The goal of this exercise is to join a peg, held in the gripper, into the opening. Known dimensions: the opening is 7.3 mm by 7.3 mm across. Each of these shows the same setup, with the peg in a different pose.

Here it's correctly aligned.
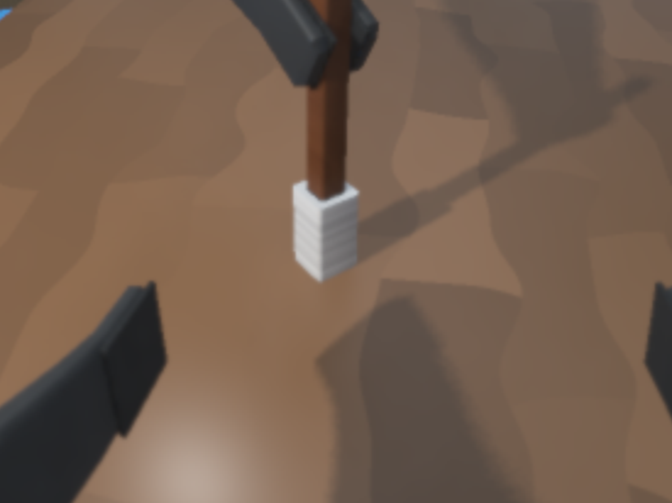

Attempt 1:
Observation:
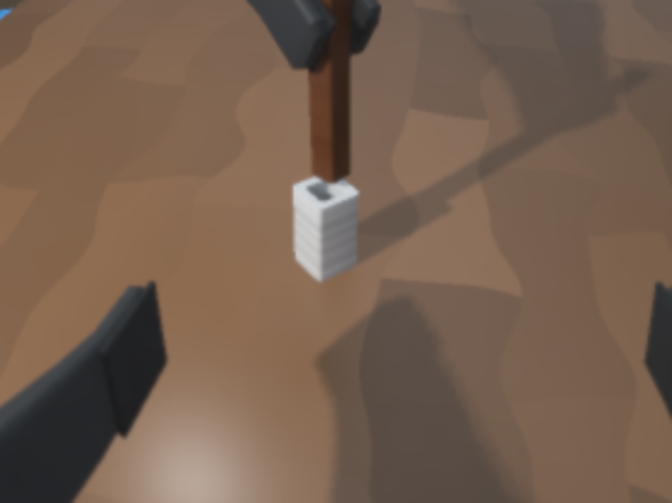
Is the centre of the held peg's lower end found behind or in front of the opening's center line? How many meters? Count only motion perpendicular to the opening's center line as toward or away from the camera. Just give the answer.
behind, 0.0030 m

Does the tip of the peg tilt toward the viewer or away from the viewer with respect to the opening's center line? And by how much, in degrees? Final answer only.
toward, 1 degree
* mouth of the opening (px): (325, 189)
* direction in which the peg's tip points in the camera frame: [-0.04, 0.82, 0.57]

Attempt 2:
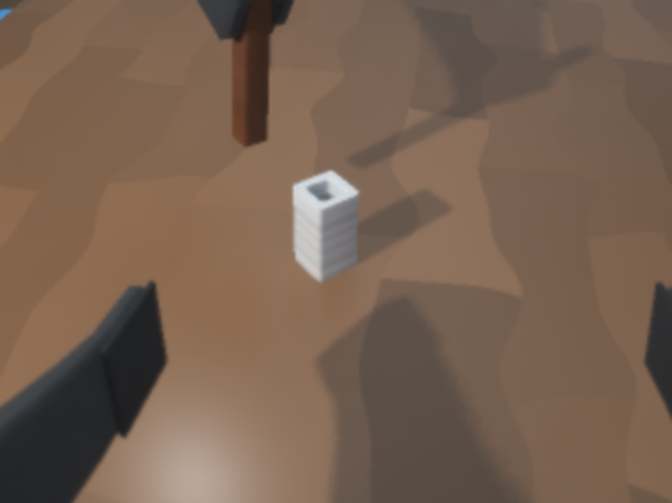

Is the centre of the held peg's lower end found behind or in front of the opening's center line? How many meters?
behind, 0.0194 m

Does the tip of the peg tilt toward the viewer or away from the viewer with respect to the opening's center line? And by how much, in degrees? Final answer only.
0 degrees
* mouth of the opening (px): (325, 189)
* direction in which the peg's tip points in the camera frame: [-0.12, 0.82, 0.56]

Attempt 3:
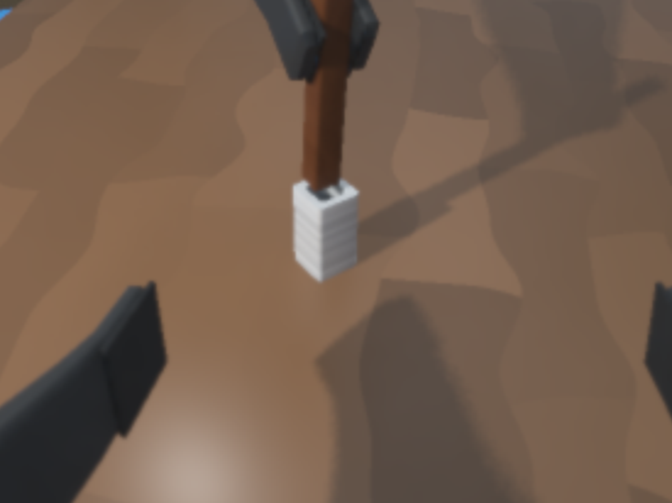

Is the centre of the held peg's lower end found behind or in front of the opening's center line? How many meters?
behind, 0.0005 m

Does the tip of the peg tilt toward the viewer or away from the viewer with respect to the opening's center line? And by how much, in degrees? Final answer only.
away, 4 degrees
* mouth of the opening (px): (325, 189)
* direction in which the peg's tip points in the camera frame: [-0.11, 0.77, 0.62]

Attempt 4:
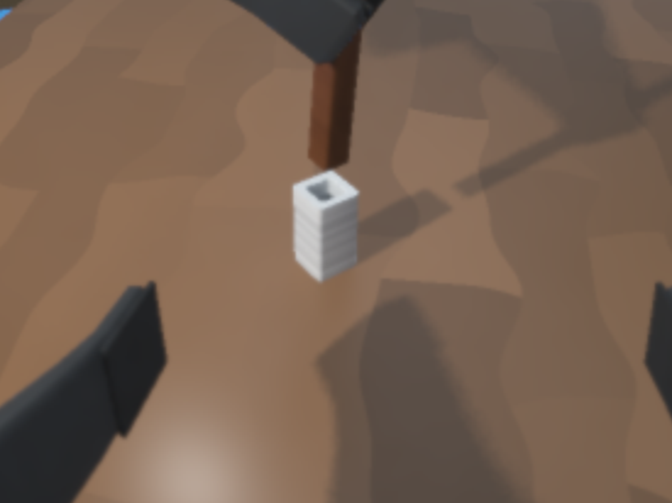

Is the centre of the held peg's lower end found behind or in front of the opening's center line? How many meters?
in front, 0.0022 m

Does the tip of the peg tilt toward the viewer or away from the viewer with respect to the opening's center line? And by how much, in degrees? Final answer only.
away, 4 degrees
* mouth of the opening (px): (325, 189)
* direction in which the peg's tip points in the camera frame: [-0.13, 0.77, 0.63]

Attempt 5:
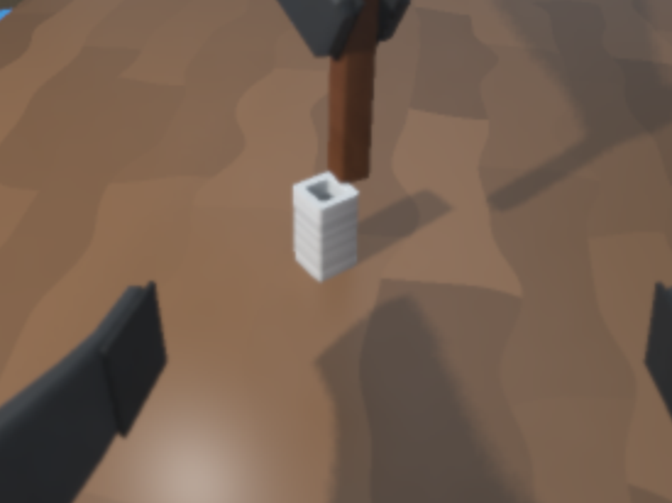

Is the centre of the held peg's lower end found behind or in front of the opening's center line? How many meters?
in front, 0.0119 m

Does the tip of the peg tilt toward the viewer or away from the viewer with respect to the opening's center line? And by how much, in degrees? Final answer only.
0 degrees
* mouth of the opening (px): (325, 189)
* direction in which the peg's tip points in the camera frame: [-0.08, 0.82, 0.57]

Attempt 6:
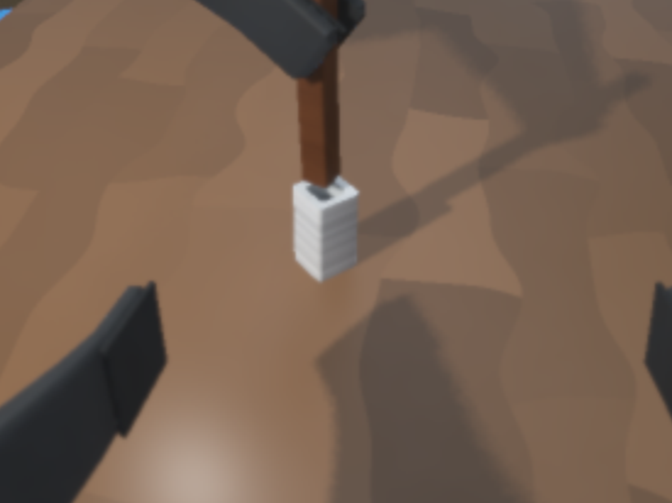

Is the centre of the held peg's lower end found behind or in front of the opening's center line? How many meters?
behind, 0.0013 m

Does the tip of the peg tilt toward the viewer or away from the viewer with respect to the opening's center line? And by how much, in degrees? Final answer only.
away, 2 degrees
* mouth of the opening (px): (325, 189)
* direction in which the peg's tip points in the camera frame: [-0.04, 0.80, 0.60]

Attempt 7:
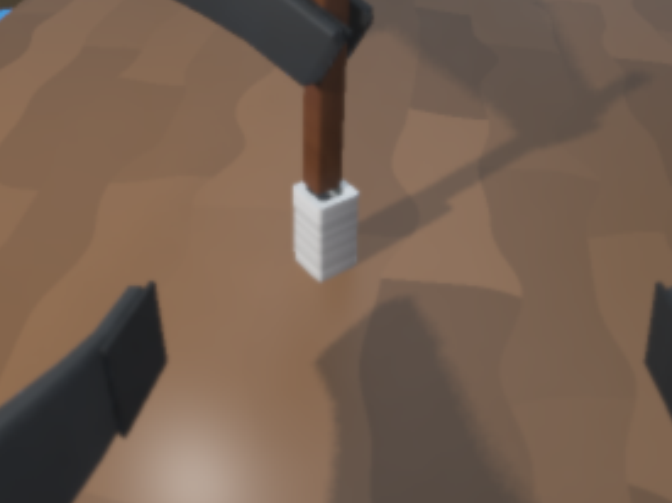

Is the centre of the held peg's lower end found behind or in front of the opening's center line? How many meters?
behind, 0.0013 m

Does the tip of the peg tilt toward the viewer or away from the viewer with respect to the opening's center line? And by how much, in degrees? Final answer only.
toward, 2 degrees
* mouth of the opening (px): (325, 189)
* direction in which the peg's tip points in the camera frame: [-0.09, 0.83, 0.55]
